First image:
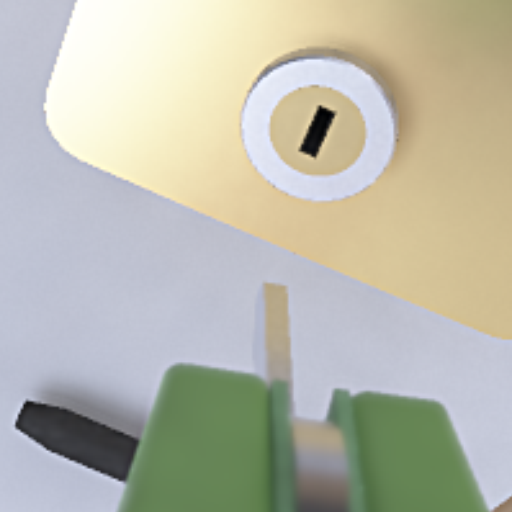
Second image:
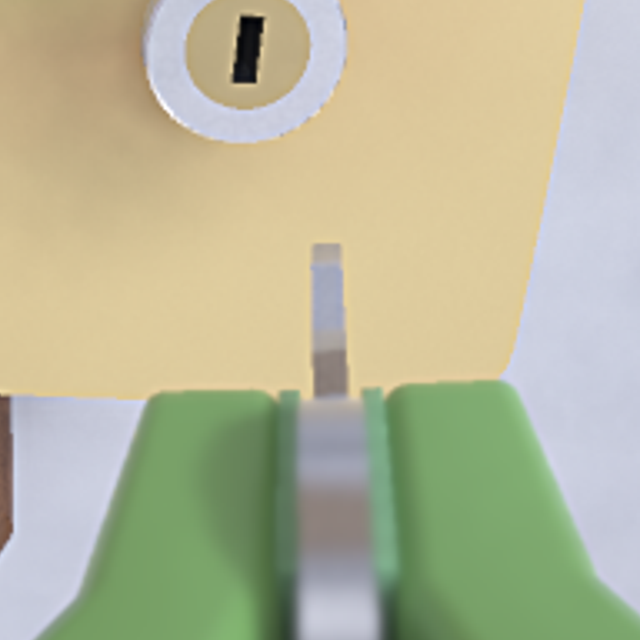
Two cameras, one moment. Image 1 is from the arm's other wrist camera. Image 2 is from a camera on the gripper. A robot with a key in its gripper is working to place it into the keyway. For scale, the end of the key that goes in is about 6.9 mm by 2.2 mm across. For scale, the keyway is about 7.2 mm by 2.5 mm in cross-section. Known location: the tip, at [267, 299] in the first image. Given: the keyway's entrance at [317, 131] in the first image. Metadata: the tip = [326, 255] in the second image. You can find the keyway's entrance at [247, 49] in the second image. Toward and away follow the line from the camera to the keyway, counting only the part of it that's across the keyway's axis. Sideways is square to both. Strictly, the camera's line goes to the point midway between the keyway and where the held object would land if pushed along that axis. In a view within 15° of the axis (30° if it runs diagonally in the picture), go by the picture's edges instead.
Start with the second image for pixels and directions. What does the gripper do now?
Tilt the key's rear end 11 deg to the right, pivoting on its tip. Turn it 10 deg clockwise, as seen from its rear end. Shift the key 1.4 mm to the right and 0.6 mm nearer to the camera. Then guide it straight in.
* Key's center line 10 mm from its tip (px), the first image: [269, 353]
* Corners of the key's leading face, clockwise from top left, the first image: [258, 288], [281, 291], [277, 309], [254, 306]
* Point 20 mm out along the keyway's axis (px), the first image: [294, 197]
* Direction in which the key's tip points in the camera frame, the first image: [-0.01, -0.38, 0.93]
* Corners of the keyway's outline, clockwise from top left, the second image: [240, 14], [264, 16], [255, 83], [231, 82]
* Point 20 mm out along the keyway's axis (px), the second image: [282, 121]
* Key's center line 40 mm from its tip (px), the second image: [338, 615]
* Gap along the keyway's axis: 44.9 mm
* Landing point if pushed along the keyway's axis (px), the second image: [237, 60]
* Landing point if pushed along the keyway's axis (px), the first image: [327, 126]
